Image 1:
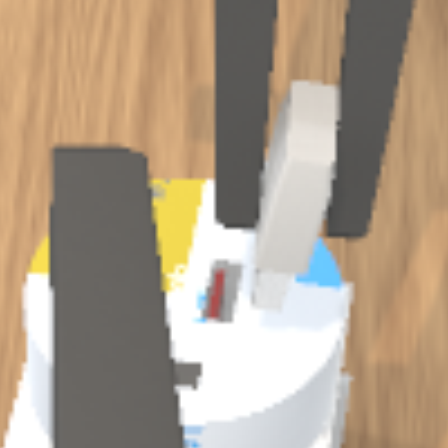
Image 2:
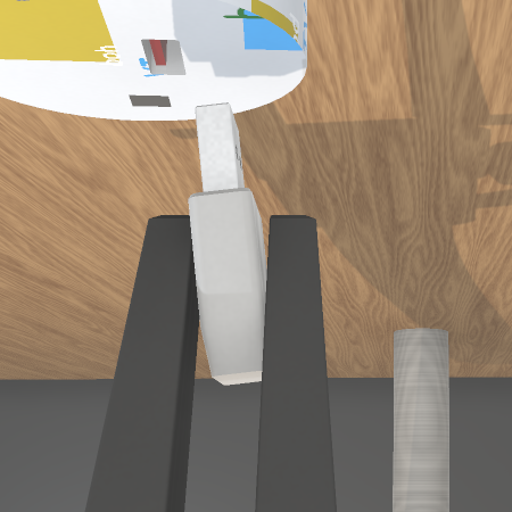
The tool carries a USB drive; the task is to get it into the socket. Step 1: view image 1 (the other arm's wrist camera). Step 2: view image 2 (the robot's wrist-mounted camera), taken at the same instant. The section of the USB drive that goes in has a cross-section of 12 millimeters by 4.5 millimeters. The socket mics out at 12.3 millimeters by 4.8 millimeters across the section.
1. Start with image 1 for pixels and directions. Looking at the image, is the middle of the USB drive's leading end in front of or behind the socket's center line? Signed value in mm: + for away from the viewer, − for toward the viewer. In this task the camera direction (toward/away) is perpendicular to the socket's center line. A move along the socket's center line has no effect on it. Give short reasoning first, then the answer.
Image 1: tip at [268, 280], socket at [222, 290]
Image 2: tip at [217, 118], socket at [164, 57]
Let g be the gap along the axis, d the offset away from image 1's camera, and s the offset to the right in image 1
s ≈ 6.7 mm
In image 1 it looks 2.1 mm out along the axis: 0.65 g + 0.76 d - 0.01 s = 2.1
In image 2 it looks 7.4 mm out along the axis: 0.93 g - 0.36 d - 0.07 s = 7.4
Solving: g = 7.2 mm, d = -3.3 mm
So: -3.3
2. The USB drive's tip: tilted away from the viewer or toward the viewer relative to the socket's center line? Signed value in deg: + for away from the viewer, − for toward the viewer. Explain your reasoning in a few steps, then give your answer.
If it were straight, the USB drive would be seen about 41° from end-on
It's seen about 40° from end-on
Its tail end leans 41 - 40 = 1° toward the viewer, so its tip points away from the viewer
So: 1
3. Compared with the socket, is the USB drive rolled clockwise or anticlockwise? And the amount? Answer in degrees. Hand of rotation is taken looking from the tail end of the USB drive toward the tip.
4° anticlockwise
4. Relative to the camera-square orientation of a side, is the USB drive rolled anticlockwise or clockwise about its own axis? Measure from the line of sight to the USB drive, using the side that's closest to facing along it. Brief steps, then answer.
Across its tip, its midline runs from [253, 277] to [283, 282]
Square to the camera, that would run from [253, 276] to [282, 284]
So it's rolled about 8° anticlockwise
So: anticlockwise
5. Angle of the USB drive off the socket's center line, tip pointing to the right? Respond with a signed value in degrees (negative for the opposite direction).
-7
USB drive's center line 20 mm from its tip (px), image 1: [293, 192]
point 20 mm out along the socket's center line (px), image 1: [228, 202]
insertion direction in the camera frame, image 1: [0.03, 0.65, 0.76]
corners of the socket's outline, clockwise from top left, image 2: [140, 39], [179, 40], [186, 75], [151, 74]
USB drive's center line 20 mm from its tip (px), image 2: [232, 265]
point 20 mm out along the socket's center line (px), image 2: [159, 206]
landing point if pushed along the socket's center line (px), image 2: [218, 66]
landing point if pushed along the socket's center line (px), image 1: [265, 310]
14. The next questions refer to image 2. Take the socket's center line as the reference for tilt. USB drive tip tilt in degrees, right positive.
-7
